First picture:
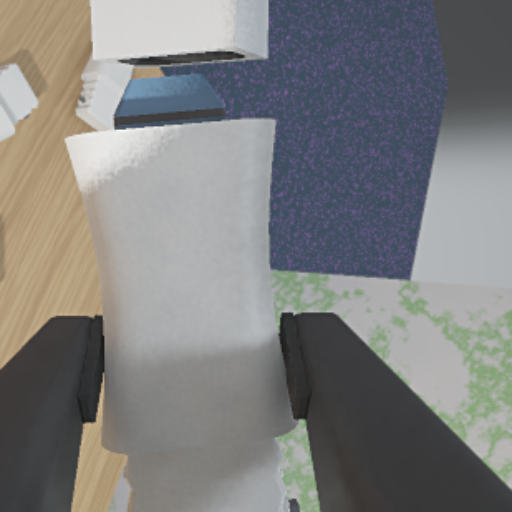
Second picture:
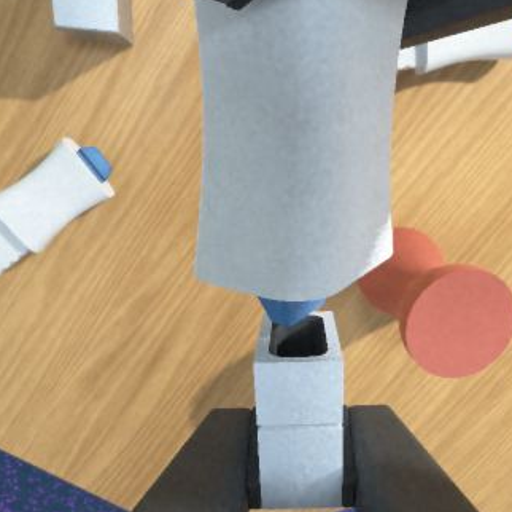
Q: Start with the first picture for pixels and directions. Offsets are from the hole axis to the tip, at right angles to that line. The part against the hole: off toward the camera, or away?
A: away

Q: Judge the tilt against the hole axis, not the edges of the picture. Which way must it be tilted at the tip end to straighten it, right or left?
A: right

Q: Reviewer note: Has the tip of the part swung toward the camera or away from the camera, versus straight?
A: The tip has swung 6° away from the camera.

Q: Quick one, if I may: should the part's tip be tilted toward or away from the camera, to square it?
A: Toward

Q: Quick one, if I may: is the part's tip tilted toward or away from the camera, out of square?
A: Away

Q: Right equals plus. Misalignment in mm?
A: -2.2 mm

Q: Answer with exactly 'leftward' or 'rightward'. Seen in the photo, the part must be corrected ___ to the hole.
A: rightward
